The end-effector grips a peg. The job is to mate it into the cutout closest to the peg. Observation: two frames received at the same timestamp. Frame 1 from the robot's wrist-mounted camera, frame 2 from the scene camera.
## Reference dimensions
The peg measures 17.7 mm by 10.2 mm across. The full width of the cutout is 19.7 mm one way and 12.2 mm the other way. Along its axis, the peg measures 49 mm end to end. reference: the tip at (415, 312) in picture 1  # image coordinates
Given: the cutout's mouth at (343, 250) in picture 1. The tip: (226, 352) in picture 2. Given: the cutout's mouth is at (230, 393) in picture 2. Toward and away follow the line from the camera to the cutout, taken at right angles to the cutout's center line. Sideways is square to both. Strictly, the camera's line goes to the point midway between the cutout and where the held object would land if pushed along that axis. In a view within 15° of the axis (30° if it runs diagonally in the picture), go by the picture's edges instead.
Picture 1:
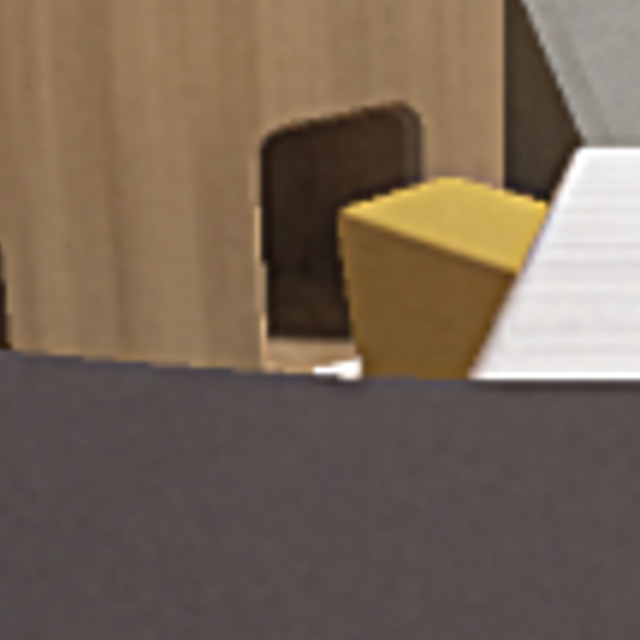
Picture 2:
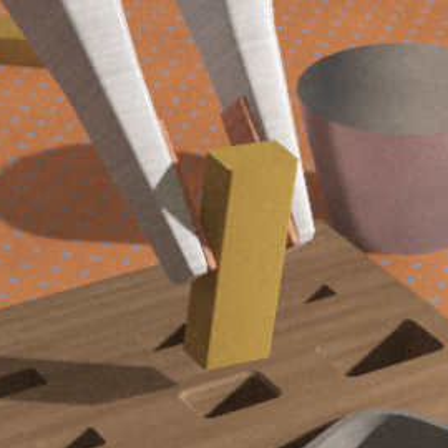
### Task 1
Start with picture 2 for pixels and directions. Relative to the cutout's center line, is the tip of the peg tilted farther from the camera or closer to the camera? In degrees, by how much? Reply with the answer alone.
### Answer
0°
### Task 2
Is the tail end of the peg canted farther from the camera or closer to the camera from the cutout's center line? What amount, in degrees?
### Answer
0°
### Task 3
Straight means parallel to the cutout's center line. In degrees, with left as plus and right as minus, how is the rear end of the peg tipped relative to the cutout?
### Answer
-8°
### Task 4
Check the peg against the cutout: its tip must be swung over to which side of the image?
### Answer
Right
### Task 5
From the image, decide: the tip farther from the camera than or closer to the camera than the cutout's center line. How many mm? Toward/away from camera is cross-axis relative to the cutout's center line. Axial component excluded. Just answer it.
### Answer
1 mm farther
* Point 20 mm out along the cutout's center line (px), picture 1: (507, 356)
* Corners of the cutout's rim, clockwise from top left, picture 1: (262, 140), (412, 109), (419, 348), (275, 388)
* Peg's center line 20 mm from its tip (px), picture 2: (236, 274)
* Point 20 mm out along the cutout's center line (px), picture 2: (228, 317)
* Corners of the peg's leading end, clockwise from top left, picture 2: (181, 348), (247, 335), (270, 356), (204, 370)
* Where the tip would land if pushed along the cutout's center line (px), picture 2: (227, 392)
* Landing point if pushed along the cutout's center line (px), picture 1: (333, 257)
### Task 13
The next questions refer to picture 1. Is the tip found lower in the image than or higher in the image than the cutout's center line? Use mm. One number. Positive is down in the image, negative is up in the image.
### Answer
1
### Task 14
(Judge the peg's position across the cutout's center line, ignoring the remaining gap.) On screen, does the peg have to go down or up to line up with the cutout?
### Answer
Up
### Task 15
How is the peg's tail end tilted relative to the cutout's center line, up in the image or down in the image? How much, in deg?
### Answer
8° up
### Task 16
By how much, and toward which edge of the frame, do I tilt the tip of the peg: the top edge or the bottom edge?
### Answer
8° toward the top edge
